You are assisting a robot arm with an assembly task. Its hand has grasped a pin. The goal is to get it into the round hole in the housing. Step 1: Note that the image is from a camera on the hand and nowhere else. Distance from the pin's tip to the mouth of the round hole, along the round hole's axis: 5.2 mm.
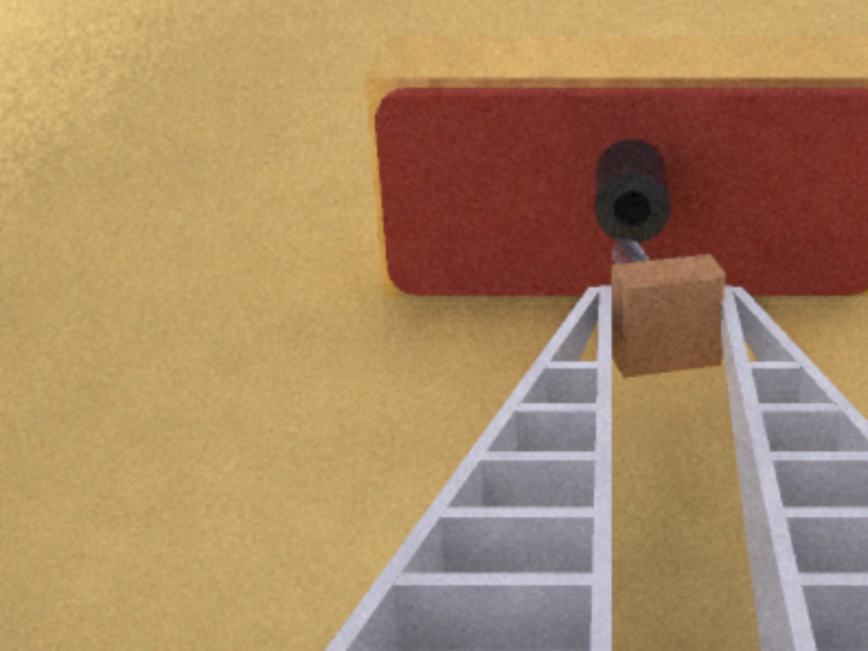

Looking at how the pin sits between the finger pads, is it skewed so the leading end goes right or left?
Left
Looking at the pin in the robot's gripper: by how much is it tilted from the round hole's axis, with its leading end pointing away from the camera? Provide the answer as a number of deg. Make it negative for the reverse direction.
0
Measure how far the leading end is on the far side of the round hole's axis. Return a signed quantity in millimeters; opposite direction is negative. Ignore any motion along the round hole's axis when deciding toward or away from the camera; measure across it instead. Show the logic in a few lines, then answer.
Leading end at (622, 247), round hole at (632, 208)
Gap along the axis ≈ 5.2 mm
Pushed straight in, it lands at (622, 233)
Its miss has a component of 24.5 px away from the camera
Scale that way ≈ 5.74 px/mm
Offset = 24.5 / 5.74 = 4.3 mm
Answer: 4.3
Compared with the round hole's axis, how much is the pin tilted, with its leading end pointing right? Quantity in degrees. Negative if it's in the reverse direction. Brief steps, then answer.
Leading end at (622, 247)
20 mm back along its center line: (657, 301)
If it were straight, that would be at (623, 305)
The difference has a component of 34.6 px right
At about 6.95 px/mm, that's 34.6 / 6.95 = 5.0 mm
Its tail end leans asin(5.0 / 20) = 14° that way, so its leading end points left
Answer: -14
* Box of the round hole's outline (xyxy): [613, 191, 651, 226]
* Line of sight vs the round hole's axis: 23°
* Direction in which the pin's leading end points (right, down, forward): [-0.25, -0.43, 0.87]
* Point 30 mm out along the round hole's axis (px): (635, 293)
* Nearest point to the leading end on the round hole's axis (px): (632, 221)
